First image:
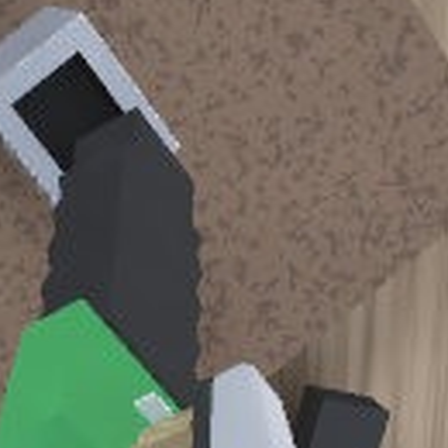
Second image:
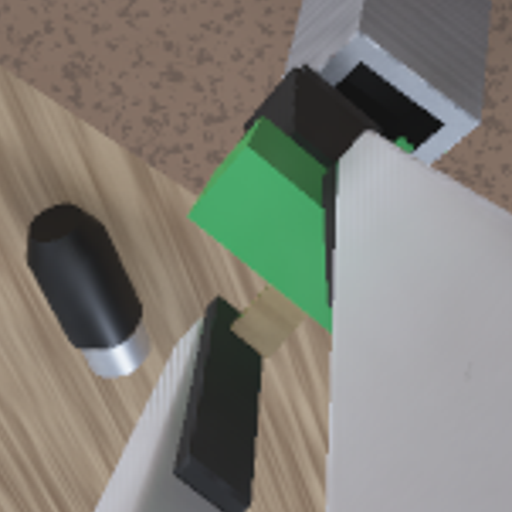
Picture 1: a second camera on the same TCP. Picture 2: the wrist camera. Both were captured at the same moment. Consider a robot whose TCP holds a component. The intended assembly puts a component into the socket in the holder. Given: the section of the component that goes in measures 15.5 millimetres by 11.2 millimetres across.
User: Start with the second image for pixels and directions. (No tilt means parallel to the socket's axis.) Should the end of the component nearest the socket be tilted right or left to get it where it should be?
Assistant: right

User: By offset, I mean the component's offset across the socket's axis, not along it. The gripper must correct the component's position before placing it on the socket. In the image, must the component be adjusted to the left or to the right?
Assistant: To the right

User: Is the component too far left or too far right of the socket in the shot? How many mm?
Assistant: Left, 8.8 mm

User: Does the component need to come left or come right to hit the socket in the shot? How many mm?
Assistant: Right, 8.8 mm

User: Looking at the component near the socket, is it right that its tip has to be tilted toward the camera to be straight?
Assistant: Yes

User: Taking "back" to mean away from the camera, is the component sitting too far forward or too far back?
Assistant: too far forward
